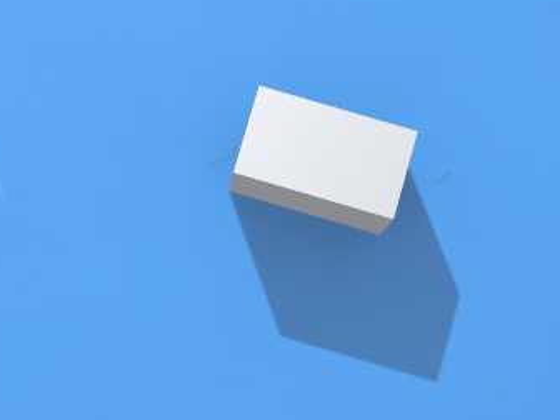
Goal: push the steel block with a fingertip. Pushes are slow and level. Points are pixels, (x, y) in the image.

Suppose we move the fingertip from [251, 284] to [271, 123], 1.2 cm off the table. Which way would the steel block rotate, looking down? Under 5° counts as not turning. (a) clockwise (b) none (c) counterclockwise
a

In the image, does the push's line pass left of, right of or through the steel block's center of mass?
Left of it

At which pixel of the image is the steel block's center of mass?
[320, 161]

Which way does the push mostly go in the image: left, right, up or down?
up
